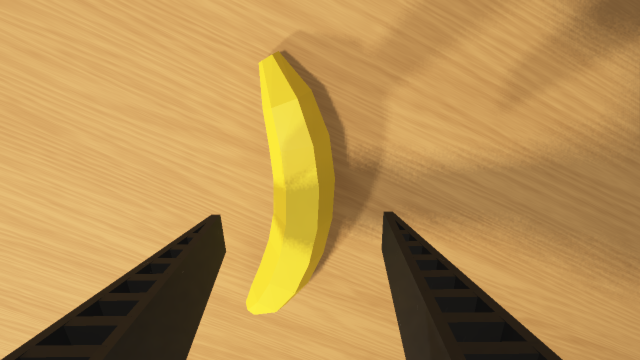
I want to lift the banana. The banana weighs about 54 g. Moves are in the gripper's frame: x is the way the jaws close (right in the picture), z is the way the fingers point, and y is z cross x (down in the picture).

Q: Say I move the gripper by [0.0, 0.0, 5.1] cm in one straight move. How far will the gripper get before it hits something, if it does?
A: About 4.4 cm
